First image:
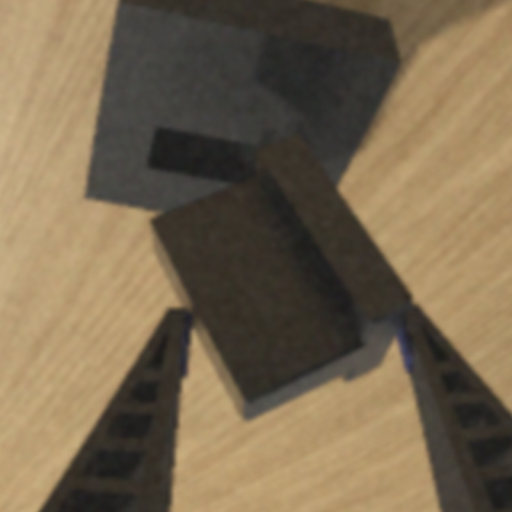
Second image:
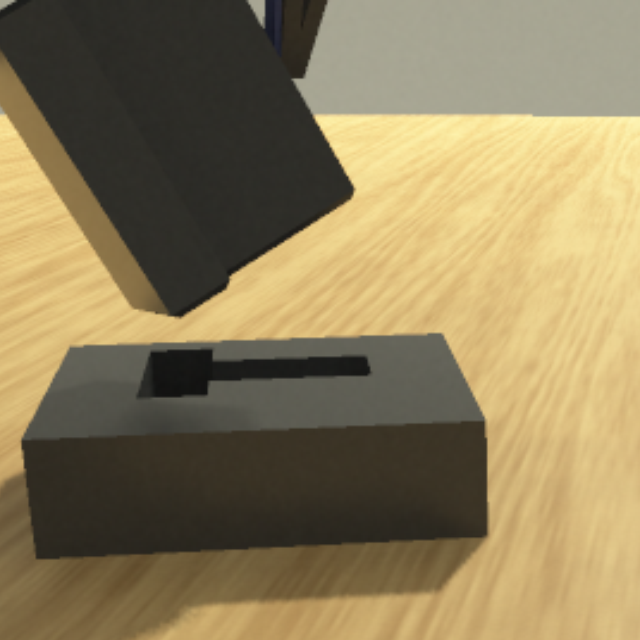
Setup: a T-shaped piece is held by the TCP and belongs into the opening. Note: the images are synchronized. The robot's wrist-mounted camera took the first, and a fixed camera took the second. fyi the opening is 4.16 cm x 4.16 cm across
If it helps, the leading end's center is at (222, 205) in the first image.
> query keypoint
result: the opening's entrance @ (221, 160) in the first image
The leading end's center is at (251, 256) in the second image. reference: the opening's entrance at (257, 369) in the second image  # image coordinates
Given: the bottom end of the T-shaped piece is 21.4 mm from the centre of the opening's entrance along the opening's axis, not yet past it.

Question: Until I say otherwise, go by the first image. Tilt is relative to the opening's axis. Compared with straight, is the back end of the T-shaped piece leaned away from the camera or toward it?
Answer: Away from the camera
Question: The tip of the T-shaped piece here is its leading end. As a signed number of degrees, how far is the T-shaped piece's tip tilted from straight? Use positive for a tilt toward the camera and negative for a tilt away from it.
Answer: +6.7°
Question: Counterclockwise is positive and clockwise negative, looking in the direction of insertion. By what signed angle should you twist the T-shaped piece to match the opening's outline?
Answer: -15.5°
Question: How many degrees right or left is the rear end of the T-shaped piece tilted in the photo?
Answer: 27.4° right.
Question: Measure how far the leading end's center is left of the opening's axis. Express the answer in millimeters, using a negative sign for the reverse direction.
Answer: -0.8
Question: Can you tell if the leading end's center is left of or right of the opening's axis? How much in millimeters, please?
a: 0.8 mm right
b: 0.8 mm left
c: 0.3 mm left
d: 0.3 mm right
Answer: a
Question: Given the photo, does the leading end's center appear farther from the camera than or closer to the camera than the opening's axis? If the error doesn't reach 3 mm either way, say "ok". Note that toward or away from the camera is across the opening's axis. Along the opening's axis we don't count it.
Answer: closer
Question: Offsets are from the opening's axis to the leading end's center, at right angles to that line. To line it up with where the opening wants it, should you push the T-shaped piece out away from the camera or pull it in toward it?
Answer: Push out
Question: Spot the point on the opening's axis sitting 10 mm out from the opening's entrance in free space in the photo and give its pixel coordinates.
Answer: (220, 186)
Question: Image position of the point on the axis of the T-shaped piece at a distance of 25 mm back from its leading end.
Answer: (267, 281)
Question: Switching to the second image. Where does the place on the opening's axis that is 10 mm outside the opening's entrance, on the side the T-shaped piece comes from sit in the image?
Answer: (253, 315)
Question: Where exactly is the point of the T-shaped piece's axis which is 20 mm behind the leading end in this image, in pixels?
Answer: (189, 155)
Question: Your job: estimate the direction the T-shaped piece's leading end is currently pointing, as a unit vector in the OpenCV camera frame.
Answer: [0.47, 0.78, 0.40]
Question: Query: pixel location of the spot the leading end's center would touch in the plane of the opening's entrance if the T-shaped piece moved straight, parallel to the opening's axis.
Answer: (259, 375)
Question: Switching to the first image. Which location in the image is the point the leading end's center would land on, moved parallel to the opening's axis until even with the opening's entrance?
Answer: (224, 147)
